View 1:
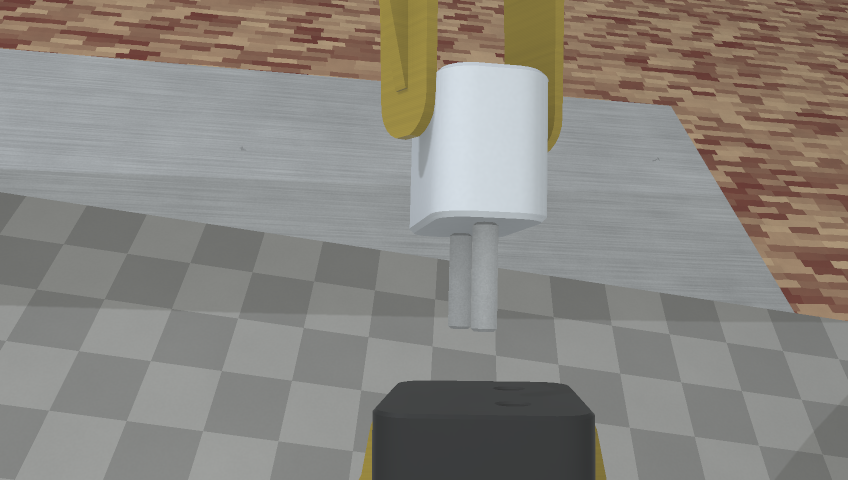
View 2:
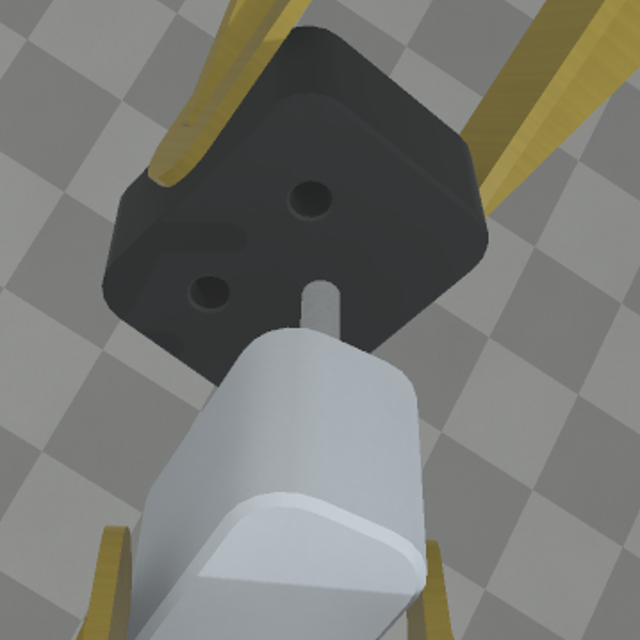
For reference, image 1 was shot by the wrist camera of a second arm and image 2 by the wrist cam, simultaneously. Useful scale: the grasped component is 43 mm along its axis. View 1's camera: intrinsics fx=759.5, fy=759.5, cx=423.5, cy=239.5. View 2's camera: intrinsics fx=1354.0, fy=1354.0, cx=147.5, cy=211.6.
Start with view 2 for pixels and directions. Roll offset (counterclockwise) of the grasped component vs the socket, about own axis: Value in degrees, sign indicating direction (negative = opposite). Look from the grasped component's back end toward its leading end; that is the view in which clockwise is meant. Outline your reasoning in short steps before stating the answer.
Across its leading end, its midline runs from [267, 341] to [298, 355]
Matched to the socket, that would run from [269, 338] to [295, 357]
So it's rolled about 14° counterclockwise
=> 14

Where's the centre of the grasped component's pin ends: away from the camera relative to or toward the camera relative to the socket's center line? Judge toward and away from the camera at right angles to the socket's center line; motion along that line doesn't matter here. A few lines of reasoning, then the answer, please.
View 2: leading end at [282, 348], socket at [258, 248]
View 1: leading end at [470, 330], socket at [510, 395]
Let g be the gap along the axis, d the offset away from view 2's camera, and s the offset to the right in view 2
s ≈ 3.3 mm
In view 2 it looks 11.8 mm out along the axis: 0.56 g + 0.83 d - 0.01 s = 11.8
In view 1 it looks 11.3 mm out along the axis: 0.99 g + 0.1 d - 0.09 s = 11.3
Solving: g = 11.0 mm, d = 6.8 mm
=> away

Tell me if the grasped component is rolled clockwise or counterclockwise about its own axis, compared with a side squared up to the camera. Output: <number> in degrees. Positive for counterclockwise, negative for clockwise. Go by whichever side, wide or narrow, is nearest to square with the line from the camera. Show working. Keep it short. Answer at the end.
Across its leading end, its midline runs from [267, 341] to [298, 355]
Square to the camera, that would run from [265, 346] to [300, 349]
So it's rolled about 25° clockwise
=> -25

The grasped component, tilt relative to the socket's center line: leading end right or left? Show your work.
Leading end at [282, 348]
30 mm back along its center line: [270, 532]
If it were straight, that would be at [280, 530]
The difference has a component of 9.8 px left
At about 9.85 px/mm, that's 9.8 / 9.85 = 1.0 mm
Its back end leans asin(1.0 / 30) = 2° that way, so its leading end points right
=> right

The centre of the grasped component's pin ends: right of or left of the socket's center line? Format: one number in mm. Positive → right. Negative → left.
3.3

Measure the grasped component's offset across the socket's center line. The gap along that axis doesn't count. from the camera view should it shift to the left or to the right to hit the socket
to the left

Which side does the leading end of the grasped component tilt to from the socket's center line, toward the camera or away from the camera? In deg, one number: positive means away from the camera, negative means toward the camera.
-1

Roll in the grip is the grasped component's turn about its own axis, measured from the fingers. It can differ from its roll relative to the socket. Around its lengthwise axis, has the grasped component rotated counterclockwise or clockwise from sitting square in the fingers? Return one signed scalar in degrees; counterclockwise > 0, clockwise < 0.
-27
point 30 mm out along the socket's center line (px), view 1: [510, 222]
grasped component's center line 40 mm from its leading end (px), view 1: [474, 110]
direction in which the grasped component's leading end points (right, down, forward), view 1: [-0.02, 1.00, -0.09]
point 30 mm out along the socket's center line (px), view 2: [252, 406]
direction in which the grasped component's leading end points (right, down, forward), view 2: [0.13, -0.54, 0.83]
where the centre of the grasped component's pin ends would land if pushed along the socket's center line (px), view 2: [283, 294]
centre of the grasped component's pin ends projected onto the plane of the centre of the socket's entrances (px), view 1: [470, 392]
